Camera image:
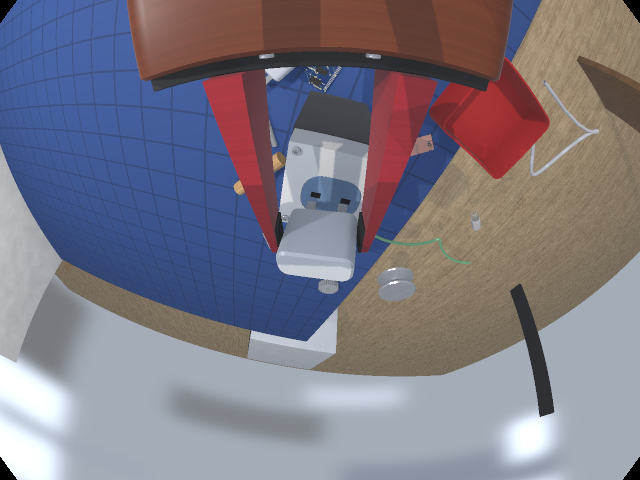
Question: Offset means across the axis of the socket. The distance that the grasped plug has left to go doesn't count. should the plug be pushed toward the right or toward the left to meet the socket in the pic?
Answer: toward the right
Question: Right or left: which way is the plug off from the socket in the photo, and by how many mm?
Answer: Left, 1.9 mm
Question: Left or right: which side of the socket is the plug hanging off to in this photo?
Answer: left
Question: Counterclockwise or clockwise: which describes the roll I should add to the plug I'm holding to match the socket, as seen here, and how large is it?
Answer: Clockwise, 12°.
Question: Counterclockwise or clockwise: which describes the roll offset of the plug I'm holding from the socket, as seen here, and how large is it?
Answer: Counterclockwise, 12°.
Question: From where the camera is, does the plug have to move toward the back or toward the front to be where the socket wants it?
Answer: front
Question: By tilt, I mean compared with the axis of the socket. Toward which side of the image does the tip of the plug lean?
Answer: Right
